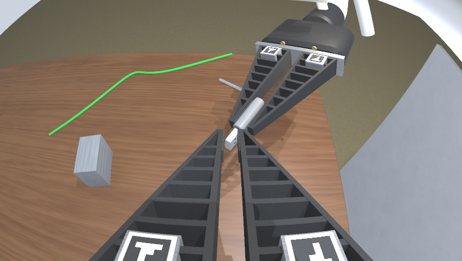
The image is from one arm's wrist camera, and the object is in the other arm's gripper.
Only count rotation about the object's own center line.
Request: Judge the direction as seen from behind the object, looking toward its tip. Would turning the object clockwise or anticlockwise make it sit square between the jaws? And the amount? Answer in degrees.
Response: clockwise, 17°
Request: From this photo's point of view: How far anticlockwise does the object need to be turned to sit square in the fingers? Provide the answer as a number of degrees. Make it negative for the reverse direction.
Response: +17
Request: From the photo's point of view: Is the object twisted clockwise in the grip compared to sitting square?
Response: yes
